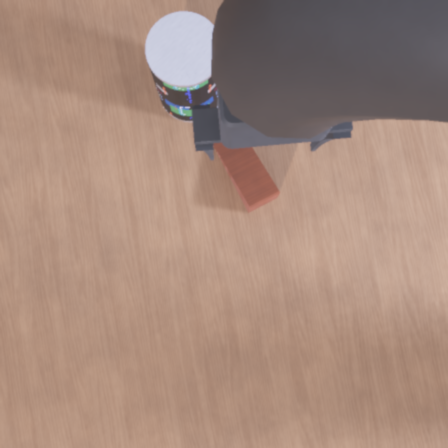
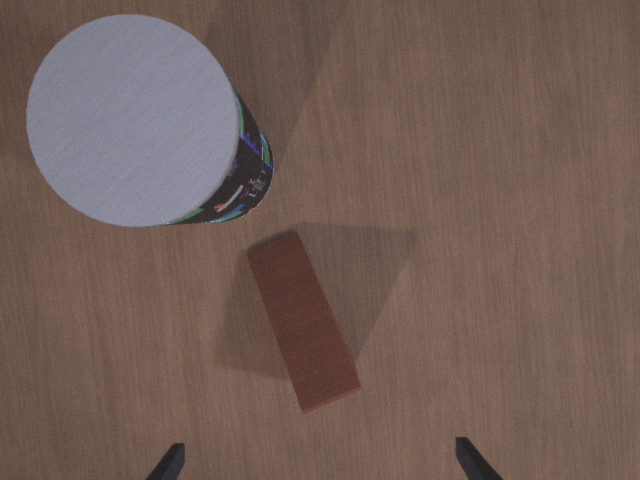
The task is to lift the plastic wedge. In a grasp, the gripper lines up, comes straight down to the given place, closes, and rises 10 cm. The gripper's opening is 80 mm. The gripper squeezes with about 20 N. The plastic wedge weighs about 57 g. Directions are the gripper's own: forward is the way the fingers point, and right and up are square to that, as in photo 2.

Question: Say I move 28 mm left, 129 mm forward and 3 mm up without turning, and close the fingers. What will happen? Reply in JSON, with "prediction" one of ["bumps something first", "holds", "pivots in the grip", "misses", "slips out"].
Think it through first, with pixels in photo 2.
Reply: Open fingertips: [202, 330] and [338, 327]
Their height above the table: 7 mm
Way in: a finger hits the plastic wedge at [342, 342].
Answer: {"prediction": "bumps something first"}

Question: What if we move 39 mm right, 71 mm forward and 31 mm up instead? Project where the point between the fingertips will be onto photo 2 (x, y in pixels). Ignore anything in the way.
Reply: [404, 298]

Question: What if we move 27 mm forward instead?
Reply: [319, 409]

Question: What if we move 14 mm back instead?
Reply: [321, 475]

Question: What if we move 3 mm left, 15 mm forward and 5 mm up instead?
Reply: [311, 409]

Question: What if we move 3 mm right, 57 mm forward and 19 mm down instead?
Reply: [327, 421]

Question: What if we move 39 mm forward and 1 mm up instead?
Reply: [319, 391]
